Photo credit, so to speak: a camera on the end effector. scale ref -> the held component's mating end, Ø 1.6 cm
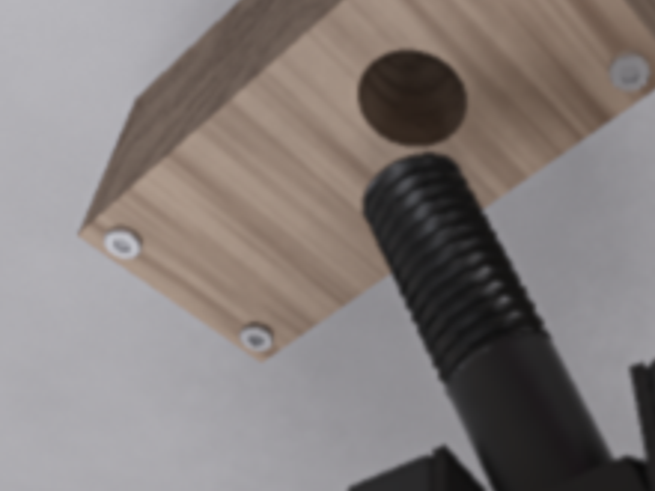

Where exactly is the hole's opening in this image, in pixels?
(412, 100)
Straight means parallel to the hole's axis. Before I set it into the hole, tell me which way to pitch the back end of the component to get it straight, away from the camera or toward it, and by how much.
Toward the camera by 10°
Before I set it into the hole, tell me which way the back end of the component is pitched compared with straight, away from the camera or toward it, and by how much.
Away from the camera by 10°
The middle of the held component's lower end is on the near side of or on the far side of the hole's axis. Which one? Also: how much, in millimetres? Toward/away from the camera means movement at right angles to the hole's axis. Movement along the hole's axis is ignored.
Far side, 3 mm
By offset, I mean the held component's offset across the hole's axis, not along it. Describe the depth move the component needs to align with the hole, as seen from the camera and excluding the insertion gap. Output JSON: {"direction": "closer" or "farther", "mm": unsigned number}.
{"direction": "closer", "mm": 3}
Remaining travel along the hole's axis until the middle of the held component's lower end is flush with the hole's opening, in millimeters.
18 mm
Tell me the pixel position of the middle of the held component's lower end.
(411, 190)
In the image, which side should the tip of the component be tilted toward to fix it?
Right
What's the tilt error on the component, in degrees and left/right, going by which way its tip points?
25° left
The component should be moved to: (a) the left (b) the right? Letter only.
a
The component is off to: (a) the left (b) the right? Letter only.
b
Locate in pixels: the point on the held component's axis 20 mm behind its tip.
(465, 297)
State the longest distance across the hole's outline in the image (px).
112 px
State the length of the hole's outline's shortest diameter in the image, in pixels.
96 px
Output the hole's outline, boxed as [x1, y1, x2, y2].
[357, 49, 467, 147]
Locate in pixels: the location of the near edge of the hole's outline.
(418, 50)
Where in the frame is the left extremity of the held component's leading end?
(363, 199)
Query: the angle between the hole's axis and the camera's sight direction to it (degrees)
32°
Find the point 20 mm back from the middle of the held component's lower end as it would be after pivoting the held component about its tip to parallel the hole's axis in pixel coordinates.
(402, 282)
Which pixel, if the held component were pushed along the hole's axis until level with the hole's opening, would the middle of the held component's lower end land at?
(419, 119)
